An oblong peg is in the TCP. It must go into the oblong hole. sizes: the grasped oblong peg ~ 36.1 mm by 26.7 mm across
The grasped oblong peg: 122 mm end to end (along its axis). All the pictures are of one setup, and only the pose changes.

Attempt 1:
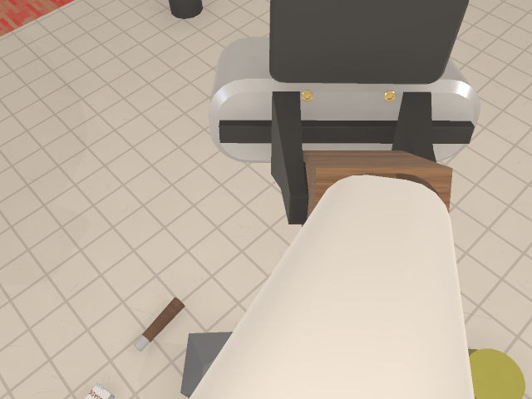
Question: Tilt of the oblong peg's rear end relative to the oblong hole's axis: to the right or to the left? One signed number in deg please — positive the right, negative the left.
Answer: -18
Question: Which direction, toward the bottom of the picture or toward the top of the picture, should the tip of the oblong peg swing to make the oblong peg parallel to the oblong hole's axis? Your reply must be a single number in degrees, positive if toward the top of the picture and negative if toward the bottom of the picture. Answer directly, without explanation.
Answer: -7
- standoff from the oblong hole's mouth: 9.6 mm

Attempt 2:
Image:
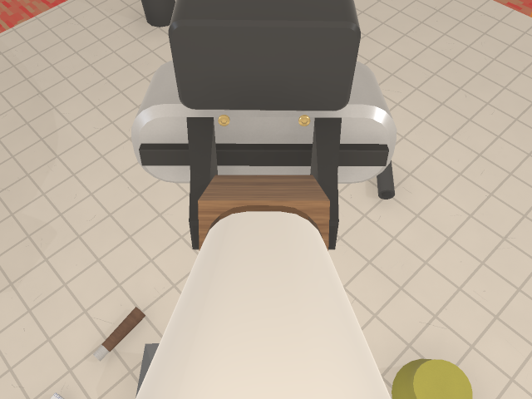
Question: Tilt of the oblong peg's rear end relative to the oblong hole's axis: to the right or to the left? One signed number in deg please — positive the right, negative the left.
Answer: 0
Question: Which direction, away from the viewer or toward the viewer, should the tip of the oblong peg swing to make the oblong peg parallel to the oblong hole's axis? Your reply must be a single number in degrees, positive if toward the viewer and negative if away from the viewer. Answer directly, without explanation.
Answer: 0
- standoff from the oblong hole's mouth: 7.2 mm

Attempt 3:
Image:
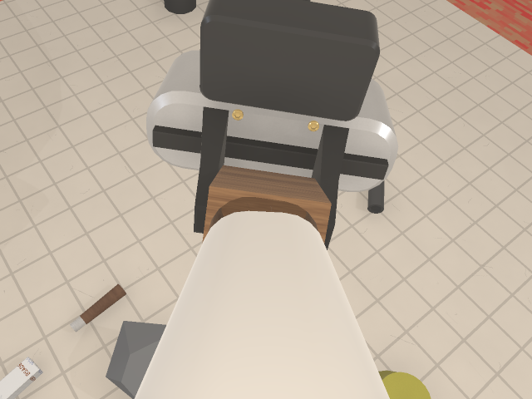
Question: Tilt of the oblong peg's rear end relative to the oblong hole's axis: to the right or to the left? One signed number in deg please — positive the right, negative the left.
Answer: 0
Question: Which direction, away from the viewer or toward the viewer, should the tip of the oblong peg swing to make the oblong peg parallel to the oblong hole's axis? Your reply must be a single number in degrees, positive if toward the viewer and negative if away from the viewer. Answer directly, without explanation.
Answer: 0
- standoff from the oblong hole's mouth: 17.1 mm

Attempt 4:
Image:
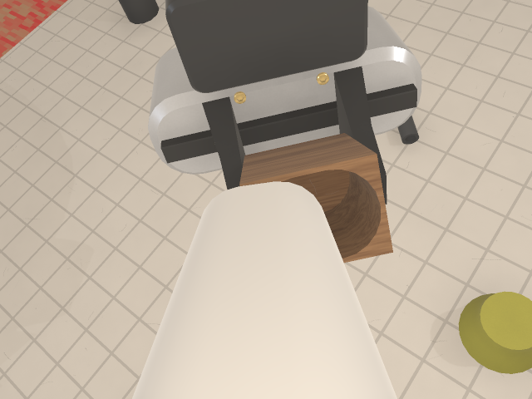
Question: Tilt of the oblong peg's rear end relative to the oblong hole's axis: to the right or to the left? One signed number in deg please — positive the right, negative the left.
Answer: -1
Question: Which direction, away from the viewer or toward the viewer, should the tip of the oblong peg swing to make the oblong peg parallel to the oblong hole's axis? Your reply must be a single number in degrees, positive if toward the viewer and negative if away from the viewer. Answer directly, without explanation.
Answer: -2
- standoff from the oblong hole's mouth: 1.8 mm
